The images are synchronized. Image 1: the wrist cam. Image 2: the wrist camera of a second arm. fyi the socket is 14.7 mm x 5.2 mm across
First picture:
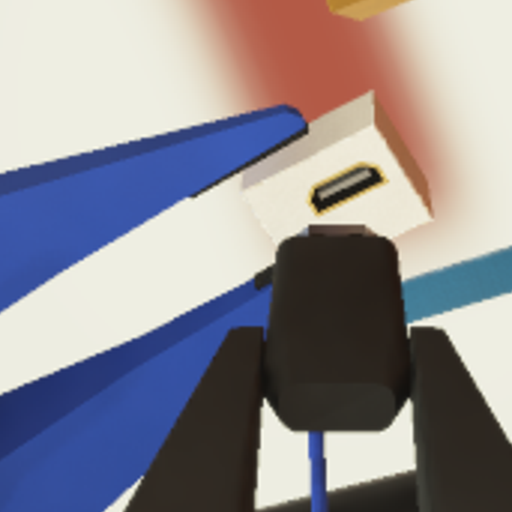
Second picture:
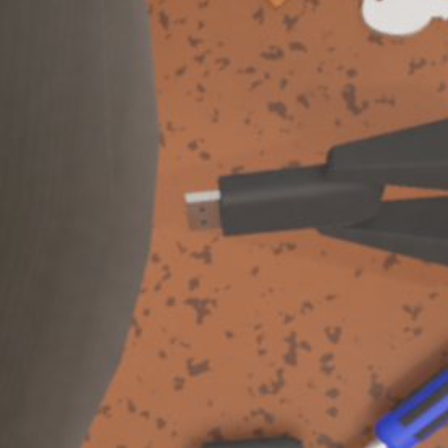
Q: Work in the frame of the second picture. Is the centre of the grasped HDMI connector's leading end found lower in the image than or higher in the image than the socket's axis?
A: higher

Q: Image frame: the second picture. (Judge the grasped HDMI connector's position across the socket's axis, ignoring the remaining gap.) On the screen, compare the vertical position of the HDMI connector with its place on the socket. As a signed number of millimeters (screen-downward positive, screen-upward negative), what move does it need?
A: +5 mm

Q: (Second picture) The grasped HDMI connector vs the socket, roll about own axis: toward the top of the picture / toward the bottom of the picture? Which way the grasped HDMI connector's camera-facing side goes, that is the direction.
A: up
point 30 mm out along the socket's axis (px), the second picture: (202, 227)
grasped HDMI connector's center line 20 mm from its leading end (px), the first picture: (337, 294)
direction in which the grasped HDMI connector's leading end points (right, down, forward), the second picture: [-0.98, 0.09, 0.18]
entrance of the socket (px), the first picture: (344, 186)
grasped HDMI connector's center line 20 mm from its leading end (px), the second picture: (261, 203)
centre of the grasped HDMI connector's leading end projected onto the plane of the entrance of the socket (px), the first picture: (336, 166)
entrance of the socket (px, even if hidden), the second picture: (96, 229)
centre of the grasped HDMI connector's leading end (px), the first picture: (337, 236)

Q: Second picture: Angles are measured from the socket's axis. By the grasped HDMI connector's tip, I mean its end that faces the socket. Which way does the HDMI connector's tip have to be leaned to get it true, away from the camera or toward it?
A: Away

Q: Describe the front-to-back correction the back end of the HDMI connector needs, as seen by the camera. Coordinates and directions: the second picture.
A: Leaning toward the camera

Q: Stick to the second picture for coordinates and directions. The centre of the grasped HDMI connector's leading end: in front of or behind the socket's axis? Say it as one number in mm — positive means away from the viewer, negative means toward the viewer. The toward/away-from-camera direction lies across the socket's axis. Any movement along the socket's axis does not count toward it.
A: 1

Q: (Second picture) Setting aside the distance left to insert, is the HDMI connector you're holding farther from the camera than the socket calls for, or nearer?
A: Farther
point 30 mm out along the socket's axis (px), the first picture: (345, 273)
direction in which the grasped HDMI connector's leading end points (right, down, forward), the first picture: [0.00, -0.33, 0.95]
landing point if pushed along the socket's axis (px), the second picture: (97, 213)
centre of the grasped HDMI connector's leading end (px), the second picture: (187, 211)

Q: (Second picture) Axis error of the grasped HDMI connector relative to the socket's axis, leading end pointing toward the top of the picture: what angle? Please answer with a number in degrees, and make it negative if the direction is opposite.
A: -5

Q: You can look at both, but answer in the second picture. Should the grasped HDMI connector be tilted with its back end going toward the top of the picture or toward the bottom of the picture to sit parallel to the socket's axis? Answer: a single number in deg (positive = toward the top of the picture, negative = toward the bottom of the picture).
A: -5
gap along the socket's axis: 26 mm

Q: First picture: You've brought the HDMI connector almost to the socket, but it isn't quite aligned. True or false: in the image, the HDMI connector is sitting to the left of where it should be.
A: True

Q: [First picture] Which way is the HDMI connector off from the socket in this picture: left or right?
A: left
